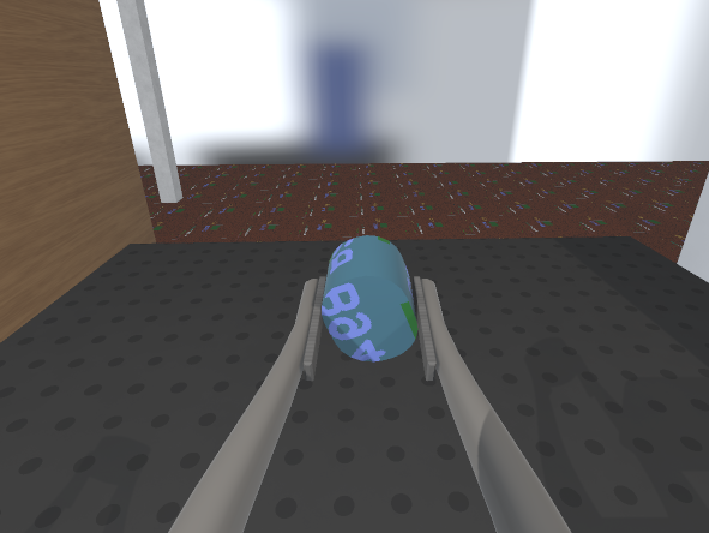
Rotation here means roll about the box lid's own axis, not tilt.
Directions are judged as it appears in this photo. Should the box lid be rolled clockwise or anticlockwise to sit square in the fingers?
clockwise
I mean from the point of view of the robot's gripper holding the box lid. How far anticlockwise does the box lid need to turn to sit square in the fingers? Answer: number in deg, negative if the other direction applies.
-21
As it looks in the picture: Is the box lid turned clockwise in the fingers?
no
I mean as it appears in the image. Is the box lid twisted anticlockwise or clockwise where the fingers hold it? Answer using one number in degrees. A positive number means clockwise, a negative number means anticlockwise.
-21
